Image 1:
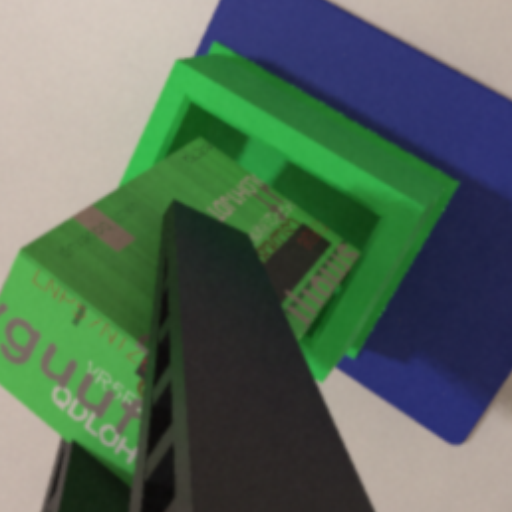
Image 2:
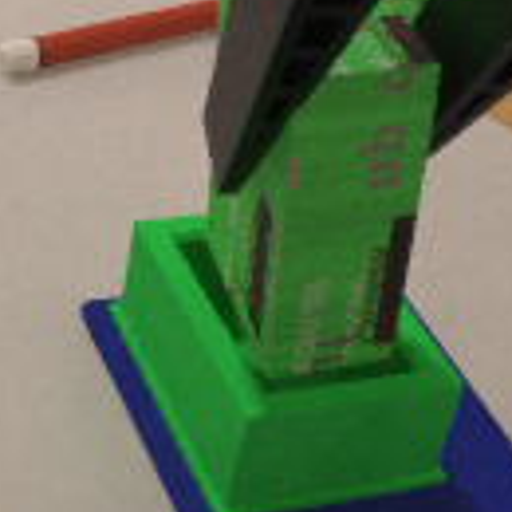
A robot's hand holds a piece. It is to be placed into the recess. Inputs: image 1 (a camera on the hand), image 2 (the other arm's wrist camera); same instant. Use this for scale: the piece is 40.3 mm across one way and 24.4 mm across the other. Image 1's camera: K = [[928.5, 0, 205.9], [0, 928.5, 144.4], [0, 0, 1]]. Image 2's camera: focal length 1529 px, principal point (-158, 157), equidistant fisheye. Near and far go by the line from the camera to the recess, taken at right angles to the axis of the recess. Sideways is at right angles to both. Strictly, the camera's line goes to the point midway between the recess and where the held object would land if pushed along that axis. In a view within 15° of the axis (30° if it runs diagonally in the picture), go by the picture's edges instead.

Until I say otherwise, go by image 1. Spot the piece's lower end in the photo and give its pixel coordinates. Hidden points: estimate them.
(252, 236)

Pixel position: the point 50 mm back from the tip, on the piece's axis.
(135, 346)

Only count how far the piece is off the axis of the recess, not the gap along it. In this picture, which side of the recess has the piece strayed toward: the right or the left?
It has strayed toward the right.

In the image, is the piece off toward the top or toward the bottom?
Bottom

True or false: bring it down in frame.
False

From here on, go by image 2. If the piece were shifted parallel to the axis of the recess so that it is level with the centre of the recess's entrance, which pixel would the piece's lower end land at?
(292, 309)

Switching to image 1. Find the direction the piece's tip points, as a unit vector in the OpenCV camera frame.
[0.42, -0.27, 0.86]

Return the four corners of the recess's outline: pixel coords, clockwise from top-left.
(188, 101), (380, 218), (309, 341), (131, 222)

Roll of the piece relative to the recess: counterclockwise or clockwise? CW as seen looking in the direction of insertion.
clockwise

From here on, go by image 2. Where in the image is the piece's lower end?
(295, 298)

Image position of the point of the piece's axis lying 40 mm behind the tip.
(315, 124)

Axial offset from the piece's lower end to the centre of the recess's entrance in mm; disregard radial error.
2.6 mm

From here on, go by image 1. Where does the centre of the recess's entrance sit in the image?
(248, 220)

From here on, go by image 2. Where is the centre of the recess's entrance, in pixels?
(293, 299)

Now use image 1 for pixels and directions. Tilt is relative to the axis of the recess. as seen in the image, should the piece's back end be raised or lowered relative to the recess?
it should be raised.

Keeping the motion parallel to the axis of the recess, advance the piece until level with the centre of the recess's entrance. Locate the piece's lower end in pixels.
(256, 233)

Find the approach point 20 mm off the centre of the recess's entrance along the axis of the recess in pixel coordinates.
(210, 243)

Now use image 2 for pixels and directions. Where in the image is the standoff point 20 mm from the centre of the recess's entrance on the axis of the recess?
(313, 213)

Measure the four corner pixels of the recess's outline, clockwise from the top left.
(176, 236), (314, 222), (418, 366), (267, 388)
